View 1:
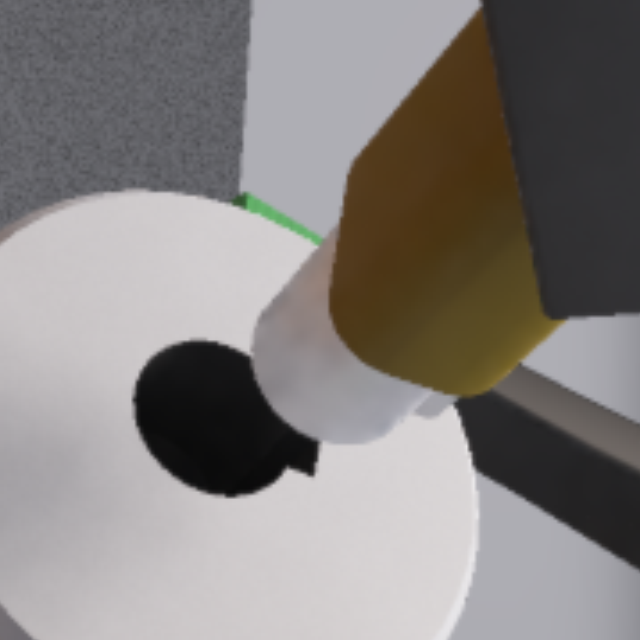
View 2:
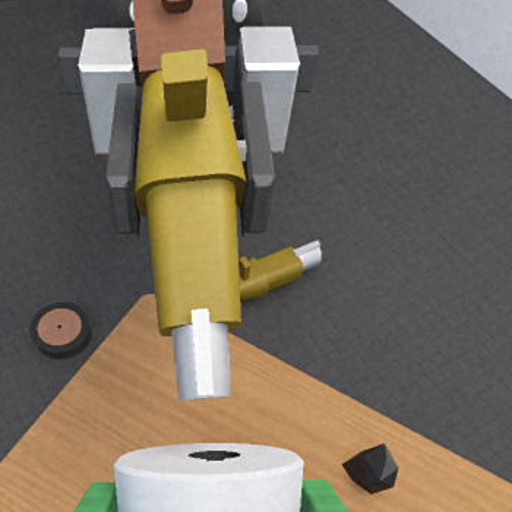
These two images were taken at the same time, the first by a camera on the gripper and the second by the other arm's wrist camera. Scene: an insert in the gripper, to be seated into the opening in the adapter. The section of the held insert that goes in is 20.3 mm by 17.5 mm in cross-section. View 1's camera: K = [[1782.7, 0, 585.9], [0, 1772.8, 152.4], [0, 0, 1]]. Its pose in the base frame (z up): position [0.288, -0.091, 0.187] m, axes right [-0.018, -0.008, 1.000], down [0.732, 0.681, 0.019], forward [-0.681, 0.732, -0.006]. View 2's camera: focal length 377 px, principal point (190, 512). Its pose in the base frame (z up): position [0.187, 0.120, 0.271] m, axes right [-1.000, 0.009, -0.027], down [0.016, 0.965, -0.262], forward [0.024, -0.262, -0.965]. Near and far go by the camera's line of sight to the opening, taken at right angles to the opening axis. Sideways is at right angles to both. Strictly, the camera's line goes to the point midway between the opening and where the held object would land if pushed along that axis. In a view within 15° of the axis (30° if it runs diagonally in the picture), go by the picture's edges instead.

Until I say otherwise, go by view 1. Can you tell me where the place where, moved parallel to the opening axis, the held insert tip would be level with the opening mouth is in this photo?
(245, 454)
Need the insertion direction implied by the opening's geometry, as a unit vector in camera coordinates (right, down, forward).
[-0.56, 0.56, 0.61]
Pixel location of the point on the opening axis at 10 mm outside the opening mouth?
(258, 371)
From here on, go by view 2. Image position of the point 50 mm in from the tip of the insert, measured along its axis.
(191, 220)
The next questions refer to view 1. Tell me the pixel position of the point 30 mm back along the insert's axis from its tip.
(475, 215)
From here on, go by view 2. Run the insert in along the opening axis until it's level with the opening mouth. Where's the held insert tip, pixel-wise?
(205, 456)
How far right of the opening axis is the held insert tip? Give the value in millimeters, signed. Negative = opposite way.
-3.2
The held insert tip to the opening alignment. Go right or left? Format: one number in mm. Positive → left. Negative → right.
-3.2
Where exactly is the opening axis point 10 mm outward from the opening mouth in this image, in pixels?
(214, 425)
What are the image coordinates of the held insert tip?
(204, 398)
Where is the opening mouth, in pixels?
(214, 454)
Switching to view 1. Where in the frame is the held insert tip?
(330, 367)
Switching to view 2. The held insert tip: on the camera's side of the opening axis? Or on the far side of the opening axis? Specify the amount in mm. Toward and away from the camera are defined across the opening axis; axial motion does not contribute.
Camera's side, 4.0 mm
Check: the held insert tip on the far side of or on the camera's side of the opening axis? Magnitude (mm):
Camera's side, 4.0 mm
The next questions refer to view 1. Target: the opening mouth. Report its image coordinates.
(216, 416)
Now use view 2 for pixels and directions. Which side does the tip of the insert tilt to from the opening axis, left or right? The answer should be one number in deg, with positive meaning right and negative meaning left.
+3.7
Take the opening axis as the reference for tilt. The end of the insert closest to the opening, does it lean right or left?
It leans right.
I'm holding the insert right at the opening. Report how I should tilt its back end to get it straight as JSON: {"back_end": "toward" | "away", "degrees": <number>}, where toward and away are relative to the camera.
{"back_end": "toward", "degrees": 2.4}
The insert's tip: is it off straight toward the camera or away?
Toward, by 2.4°.
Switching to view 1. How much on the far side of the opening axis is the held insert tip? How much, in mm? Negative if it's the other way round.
-1.1
